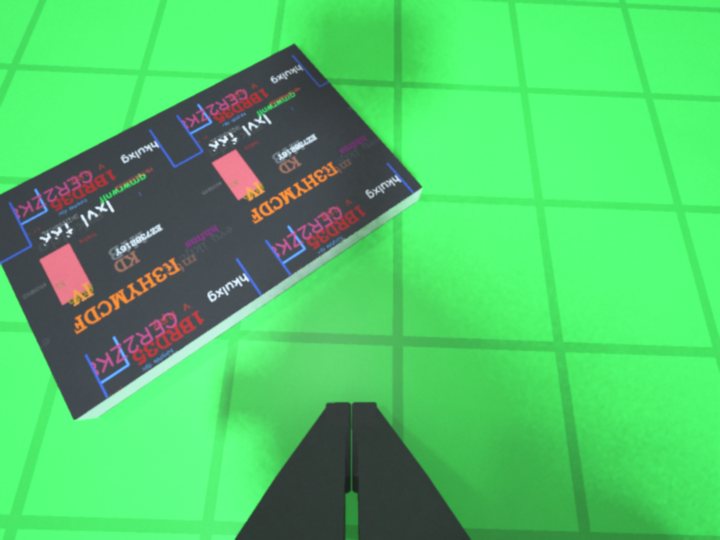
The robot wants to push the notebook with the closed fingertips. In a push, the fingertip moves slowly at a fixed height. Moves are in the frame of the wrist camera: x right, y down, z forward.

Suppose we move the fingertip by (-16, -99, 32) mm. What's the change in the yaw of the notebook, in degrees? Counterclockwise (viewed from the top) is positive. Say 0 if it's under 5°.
34

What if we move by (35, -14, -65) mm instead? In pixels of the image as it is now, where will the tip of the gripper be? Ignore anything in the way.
(601, 500)

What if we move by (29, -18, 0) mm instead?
(444, 352)

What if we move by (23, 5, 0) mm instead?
(422, 427)
